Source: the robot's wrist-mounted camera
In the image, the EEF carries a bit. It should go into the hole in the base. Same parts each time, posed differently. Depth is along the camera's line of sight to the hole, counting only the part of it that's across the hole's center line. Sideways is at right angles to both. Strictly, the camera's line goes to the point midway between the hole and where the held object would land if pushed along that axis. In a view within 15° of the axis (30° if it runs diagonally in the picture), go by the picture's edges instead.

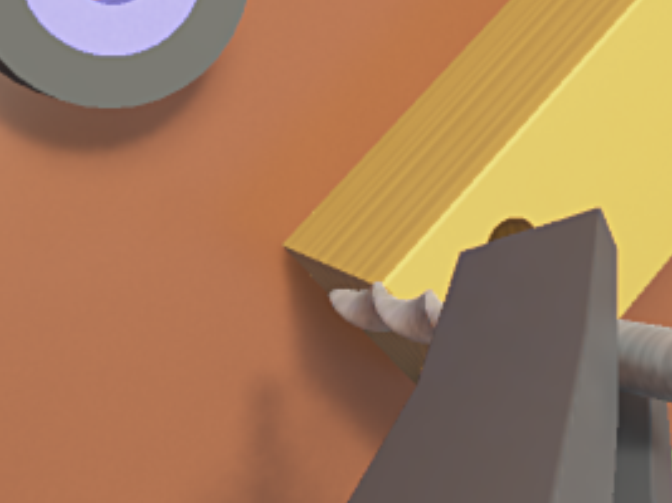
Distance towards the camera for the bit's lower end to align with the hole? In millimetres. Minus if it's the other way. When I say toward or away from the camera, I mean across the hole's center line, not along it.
-17.2

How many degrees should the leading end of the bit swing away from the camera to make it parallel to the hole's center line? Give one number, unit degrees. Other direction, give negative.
-6

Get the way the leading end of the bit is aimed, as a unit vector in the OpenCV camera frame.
[-0.44, 0.03, 0.90]

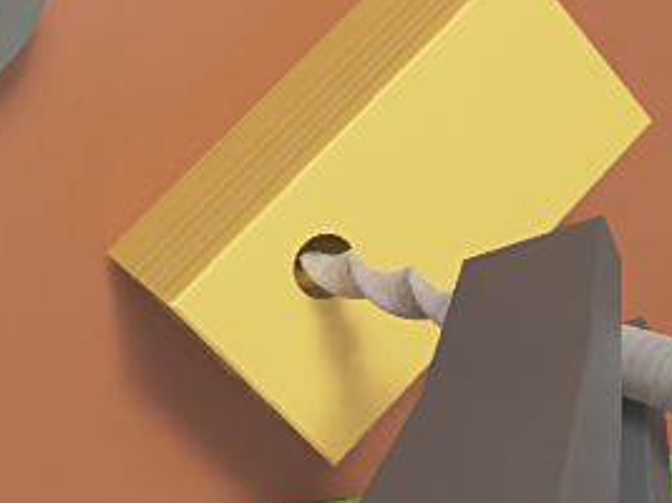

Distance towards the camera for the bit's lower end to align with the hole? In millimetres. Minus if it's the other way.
-0.6

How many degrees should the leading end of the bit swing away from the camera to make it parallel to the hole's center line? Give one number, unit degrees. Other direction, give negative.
1

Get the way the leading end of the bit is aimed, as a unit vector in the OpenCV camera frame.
[-0.50, -0.05, 0.86]

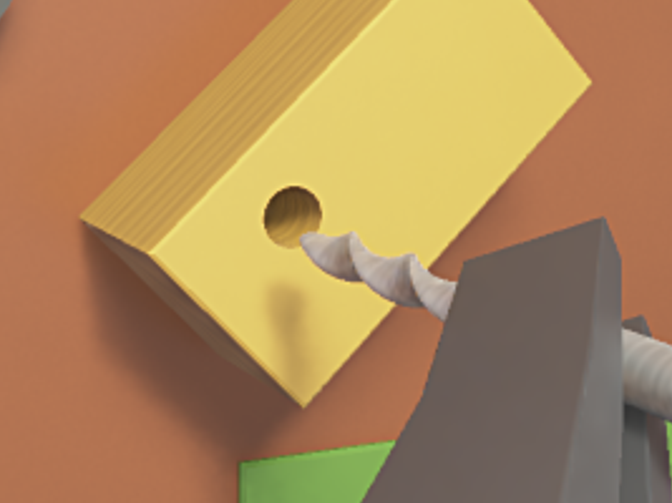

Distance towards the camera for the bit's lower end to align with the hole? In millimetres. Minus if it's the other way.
-1.6

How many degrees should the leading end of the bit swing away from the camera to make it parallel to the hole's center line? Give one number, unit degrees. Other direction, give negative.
0

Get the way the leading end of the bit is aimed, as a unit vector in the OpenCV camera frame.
[-0.50, -0.09, 0.86]
